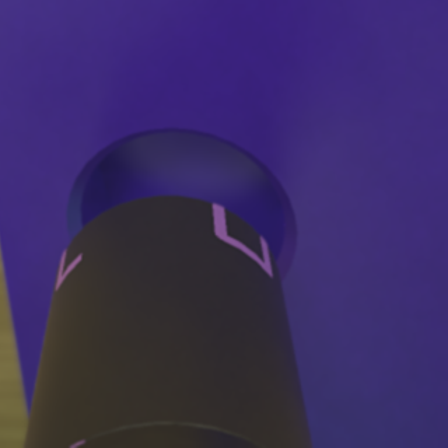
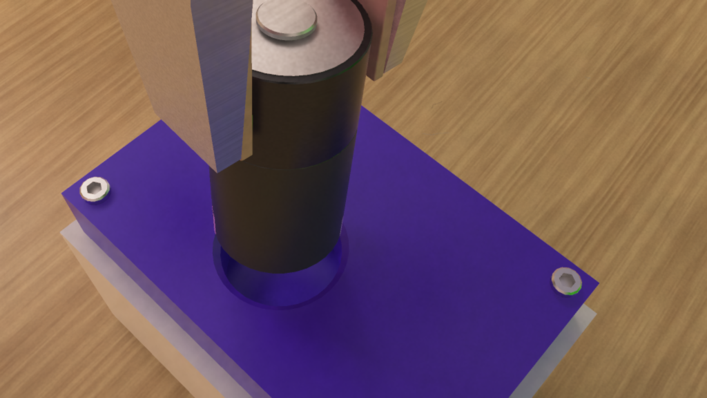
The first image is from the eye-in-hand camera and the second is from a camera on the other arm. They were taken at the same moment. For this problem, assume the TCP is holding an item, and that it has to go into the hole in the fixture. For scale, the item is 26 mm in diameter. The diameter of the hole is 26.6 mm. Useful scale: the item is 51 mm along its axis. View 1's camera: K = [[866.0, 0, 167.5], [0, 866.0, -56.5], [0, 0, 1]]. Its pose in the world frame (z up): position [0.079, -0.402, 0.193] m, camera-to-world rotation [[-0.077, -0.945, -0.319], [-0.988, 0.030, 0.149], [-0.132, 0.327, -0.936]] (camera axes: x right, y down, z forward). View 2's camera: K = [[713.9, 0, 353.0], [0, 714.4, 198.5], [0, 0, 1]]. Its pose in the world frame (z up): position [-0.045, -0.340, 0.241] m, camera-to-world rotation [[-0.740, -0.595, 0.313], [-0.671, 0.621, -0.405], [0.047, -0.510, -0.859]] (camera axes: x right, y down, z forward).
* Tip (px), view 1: [167, 292]
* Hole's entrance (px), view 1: [179, 229]
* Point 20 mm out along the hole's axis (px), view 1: [157, 350]
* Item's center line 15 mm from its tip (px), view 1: [167, 394]
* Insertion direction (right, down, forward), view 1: [0.13, -0.33, 0.94]
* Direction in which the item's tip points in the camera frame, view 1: [0.00, -0.28, 0.96]
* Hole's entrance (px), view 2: [281, 246]
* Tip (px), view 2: [278, 220]
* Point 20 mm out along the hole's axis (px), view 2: [277, 199]
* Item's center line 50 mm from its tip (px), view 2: [286, 21]
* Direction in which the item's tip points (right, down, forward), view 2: [-0.11, 0.61, 0.78]
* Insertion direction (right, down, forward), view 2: [-0.05, 0.51, 0.86]
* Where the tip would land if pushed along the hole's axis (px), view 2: [280, 246]
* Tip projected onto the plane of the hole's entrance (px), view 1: [179, 228]

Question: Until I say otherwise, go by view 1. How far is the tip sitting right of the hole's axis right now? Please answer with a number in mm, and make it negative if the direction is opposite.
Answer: 0.0

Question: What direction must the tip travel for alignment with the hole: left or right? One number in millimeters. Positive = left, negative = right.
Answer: 0.0

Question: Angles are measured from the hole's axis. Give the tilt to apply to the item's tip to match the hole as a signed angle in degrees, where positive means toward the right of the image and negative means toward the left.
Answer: +7°

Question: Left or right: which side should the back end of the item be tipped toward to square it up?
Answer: Left

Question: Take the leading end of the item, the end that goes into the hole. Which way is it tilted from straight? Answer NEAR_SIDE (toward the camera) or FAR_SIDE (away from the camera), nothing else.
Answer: FAR_SIDE

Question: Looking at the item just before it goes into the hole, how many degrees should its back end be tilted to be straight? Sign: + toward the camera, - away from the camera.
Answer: -4°

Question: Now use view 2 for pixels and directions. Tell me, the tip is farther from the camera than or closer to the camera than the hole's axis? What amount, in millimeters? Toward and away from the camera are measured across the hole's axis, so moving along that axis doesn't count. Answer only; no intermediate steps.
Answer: Farther, 0.1 mm
